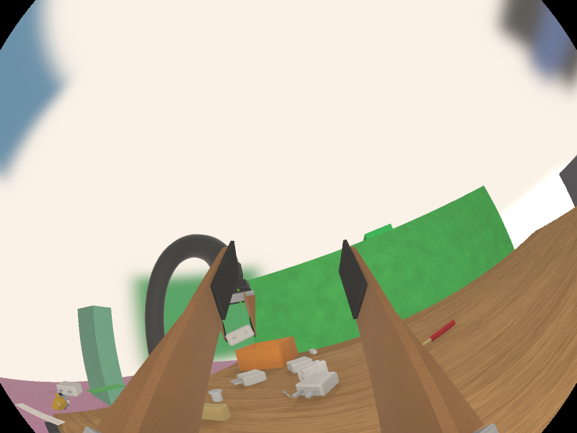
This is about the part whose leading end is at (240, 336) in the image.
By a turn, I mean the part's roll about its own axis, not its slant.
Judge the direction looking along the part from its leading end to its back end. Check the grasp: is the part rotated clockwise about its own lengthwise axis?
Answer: no
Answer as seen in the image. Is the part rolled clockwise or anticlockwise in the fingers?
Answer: anticlockwise
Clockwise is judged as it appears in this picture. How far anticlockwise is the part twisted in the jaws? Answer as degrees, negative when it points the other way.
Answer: 14.7
